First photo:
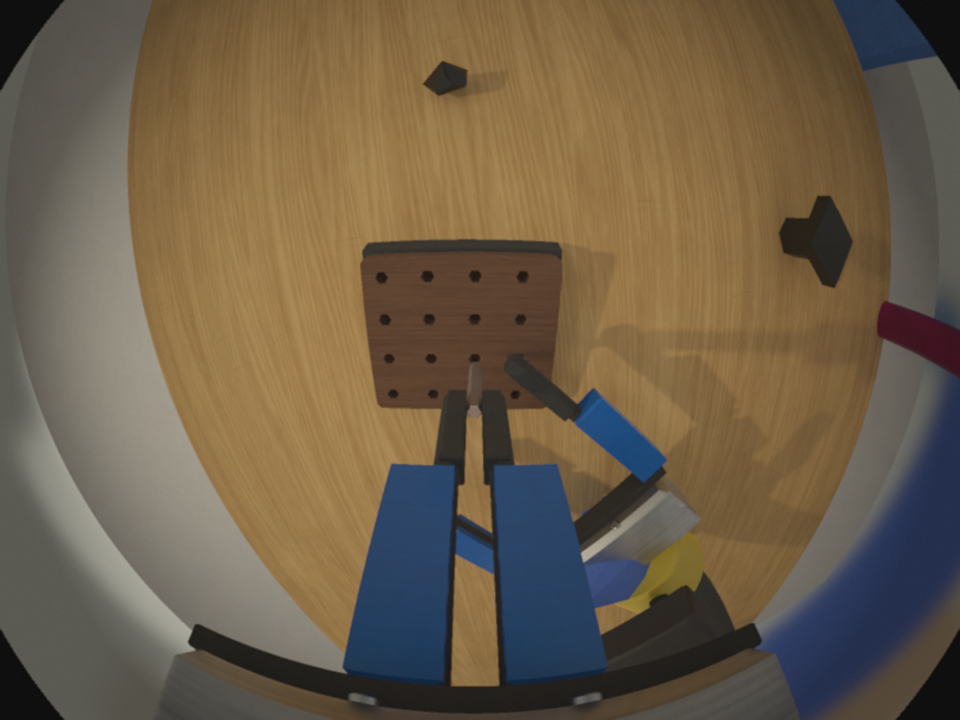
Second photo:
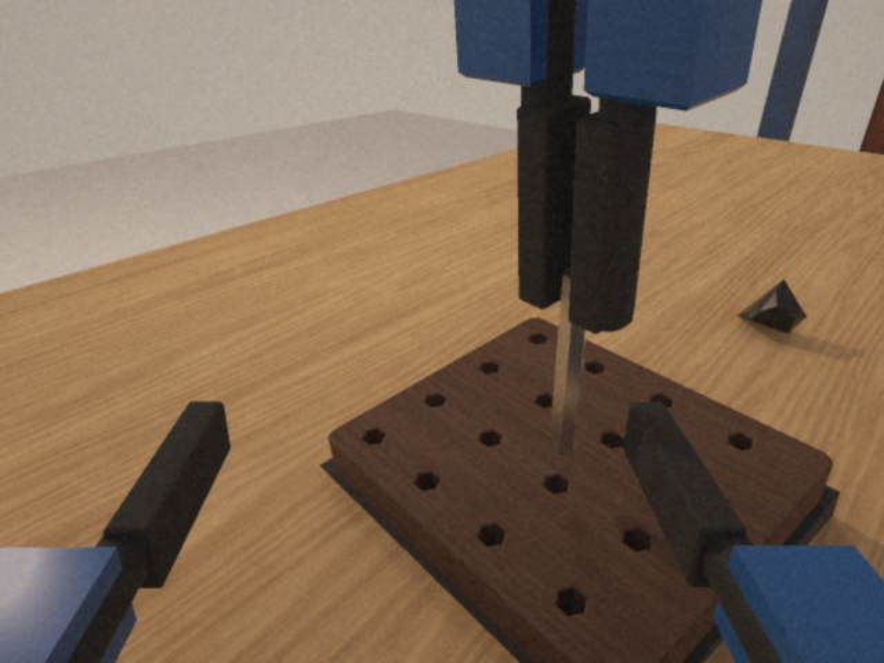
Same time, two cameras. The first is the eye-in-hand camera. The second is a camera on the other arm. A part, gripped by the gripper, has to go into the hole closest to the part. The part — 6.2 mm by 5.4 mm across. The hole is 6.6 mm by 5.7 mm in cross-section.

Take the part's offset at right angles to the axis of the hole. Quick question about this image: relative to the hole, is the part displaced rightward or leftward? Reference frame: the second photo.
It's displaced rightward.
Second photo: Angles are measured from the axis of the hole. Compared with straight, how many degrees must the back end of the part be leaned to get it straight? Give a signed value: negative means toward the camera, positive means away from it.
-4°
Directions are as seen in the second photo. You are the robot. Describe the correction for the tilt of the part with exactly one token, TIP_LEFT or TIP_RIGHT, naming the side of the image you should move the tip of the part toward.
TIP_RIGHT
